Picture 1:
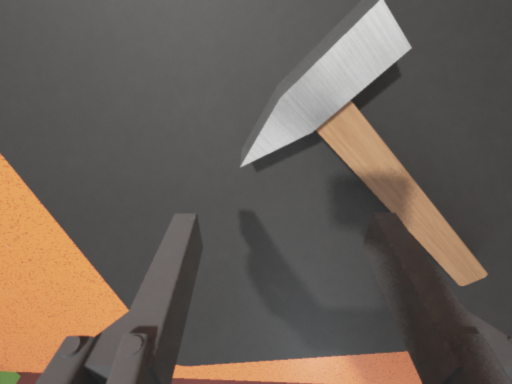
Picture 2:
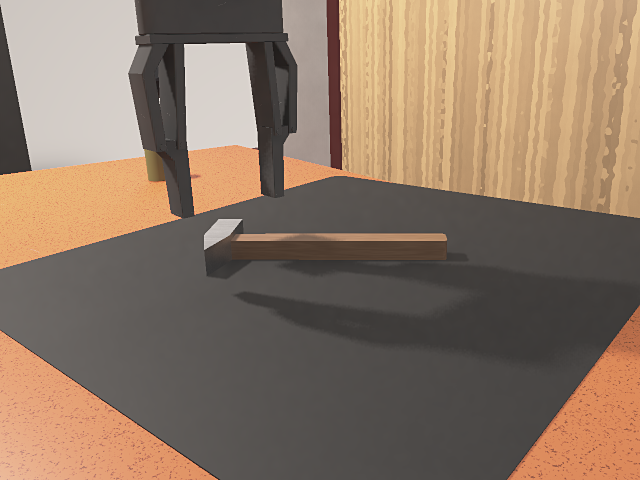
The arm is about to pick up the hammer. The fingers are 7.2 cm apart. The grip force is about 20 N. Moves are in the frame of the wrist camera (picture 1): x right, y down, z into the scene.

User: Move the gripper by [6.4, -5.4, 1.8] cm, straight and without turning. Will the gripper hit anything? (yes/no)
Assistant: yes

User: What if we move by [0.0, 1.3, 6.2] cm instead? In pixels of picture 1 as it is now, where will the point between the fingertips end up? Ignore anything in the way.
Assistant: [273, 237]

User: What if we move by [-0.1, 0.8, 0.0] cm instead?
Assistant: [281, 248]

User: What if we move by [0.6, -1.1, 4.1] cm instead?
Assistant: [286, 202]

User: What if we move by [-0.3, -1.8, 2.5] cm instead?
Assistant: [272, 191]

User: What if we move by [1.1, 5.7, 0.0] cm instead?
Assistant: [309, 362]

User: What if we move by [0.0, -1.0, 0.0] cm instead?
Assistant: [283, 209]

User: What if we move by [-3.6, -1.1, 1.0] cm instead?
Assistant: [204, 204]

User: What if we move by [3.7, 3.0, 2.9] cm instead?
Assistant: [345, 277]
